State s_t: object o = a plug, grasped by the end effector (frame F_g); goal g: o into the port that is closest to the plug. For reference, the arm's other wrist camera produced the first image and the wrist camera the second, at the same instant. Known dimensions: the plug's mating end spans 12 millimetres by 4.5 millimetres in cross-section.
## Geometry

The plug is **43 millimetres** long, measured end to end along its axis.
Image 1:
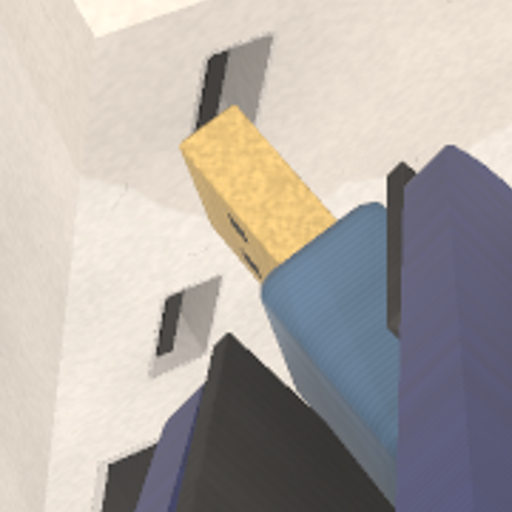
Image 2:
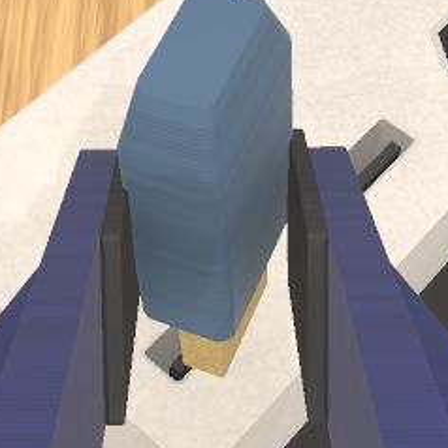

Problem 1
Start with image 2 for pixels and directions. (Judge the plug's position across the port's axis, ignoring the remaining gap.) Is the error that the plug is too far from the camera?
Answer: No
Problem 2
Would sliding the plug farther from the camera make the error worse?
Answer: No
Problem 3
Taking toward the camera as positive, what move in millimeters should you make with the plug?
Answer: -1.1 mm
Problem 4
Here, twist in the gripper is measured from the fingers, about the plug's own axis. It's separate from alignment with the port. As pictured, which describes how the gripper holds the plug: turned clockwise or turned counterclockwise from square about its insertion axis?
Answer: It's held turned clockwise from square.
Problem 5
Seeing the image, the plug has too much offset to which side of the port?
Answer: The right
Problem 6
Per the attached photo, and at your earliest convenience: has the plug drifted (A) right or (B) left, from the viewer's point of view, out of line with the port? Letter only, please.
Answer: A
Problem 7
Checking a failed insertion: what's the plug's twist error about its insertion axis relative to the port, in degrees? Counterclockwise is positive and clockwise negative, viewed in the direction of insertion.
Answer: 17°
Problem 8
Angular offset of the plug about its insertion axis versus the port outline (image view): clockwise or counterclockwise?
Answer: counterclockwise
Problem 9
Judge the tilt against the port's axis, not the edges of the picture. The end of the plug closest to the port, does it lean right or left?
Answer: It leans right.
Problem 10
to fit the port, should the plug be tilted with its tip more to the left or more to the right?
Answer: left
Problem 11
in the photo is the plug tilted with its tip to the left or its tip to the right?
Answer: right
